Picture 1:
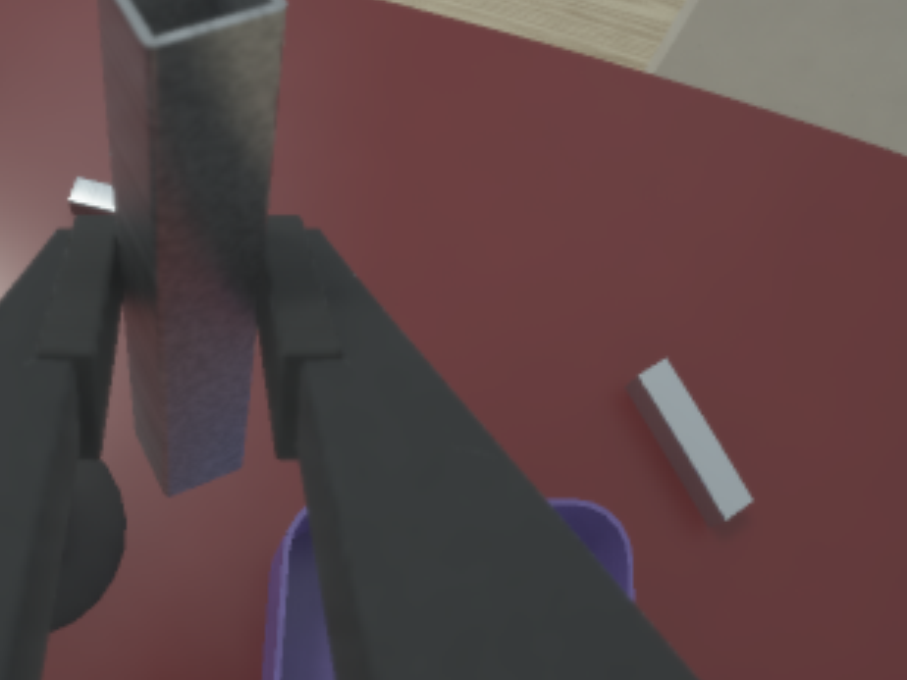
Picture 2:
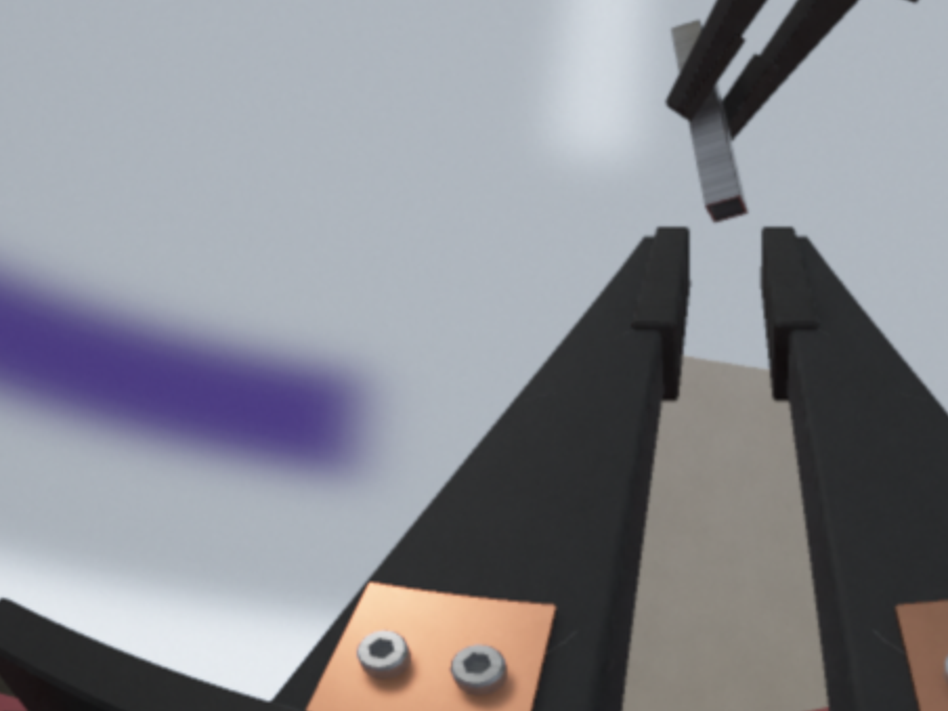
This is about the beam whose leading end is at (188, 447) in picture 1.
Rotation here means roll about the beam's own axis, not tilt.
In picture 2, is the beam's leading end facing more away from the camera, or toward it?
Toward
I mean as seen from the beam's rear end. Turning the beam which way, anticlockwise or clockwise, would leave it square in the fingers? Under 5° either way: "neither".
Clockwise
